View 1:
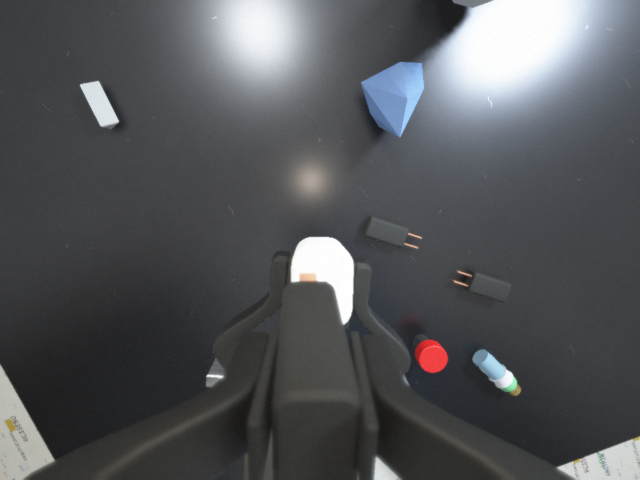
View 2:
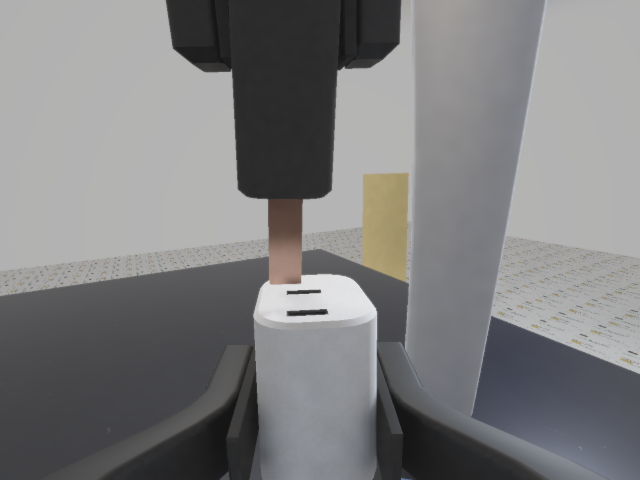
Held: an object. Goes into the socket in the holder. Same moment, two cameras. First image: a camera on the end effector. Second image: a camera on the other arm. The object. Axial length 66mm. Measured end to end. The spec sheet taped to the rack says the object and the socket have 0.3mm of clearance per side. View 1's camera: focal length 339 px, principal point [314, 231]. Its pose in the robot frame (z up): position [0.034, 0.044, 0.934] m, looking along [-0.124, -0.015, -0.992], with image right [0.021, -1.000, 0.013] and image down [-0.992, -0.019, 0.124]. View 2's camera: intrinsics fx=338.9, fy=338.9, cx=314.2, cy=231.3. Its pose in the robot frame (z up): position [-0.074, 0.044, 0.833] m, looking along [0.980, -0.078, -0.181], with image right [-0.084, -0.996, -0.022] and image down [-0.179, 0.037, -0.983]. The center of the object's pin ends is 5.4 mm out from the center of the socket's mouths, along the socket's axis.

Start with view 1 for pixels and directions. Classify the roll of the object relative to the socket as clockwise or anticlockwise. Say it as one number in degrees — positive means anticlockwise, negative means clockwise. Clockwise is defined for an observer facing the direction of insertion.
0

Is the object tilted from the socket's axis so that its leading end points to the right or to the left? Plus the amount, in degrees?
2° left

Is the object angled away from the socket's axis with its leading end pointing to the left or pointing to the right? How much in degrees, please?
2° left

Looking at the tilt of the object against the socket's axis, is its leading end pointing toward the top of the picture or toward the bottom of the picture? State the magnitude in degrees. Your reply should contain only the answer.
13° up

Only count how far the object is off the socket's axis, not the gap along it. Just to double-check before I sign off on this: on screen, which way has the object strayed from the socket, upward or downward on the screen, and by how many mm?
Upward, 5.6 mm

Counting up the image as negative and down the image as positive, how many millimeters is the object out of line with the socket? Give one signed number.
-5.6 mm

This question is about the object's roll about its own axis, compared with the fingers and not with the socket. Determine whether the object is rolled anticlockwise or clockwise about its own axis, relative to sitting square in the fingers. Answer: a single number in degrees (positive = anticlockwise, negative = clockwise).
0
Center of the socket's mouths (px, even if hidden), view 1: [317, 300]
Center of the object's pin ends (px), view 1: [307, 289]
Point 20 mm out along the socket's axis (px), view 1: [318, 317]
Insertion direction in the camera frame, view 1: [-0.02, -0.07, 1.00]
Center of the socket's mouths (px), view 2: [305, 301]
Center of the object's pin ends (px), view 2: [285, 269]
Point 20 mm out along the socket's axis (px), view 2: [302, 203]
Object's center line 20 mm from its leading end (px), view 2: [285, 178]
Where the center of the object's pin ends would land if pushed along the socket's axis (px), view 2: [286, 293]
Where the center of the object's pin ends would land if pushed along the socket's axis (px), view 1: [307, 286]
